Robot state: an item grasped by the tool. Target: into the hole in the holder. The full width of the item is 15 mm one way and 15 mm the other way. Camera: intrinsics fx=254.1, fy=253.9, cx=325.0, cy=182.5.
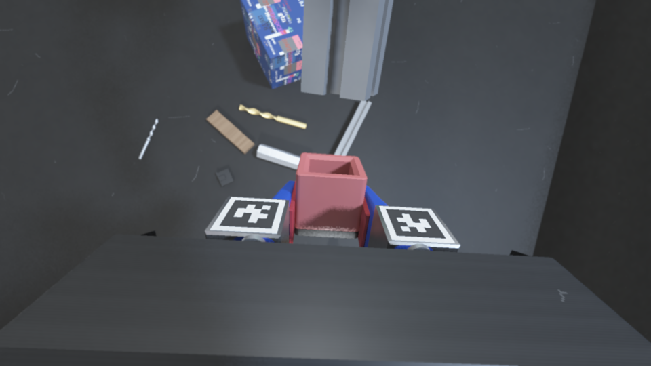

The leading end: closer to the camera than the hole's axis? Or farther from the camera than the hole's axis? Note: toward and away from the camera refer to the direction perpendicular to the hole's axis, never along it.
Closer

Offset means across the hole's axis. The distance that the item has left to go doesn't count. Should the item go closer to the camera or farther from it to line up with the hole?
Farther

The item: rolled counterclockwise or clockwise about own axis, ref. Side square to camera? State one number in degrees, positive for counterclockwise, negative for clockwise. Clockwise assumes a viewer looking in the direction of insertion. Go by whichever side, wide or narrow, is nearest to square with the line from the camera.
-17

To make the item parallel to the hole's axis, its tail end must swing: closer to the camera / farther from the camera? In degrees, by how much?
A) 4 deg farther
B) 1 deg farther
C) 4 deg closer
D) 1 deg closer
A

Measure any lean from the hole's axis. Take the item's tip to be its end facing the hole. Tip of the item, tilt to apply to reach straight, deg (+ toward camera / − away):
4°

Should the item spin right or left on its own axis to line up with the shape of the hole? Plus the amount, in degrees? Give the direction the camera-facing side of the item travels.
21 deg right

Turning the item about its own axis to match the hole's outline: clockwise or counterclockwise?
Counterclockwise

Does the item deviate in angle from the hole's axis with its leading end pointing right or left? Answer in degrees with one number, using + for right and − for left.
-1

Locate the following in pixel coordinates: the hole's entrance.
(331, 164)

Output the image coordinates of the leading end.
(341, 92)

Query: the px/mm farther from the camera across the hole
0.9

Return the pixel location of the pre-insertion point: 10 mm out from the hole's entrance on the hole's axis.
(333, 137)

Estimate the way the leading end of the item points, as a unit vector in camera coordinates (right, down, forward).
[-0.08, 0.88, 0.46]

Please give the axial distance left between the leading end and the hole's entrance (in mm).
27

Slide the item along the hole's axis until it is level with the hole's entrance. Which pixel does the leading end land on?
(332, 189)

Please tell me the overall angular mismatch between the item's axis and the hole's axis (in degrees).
4
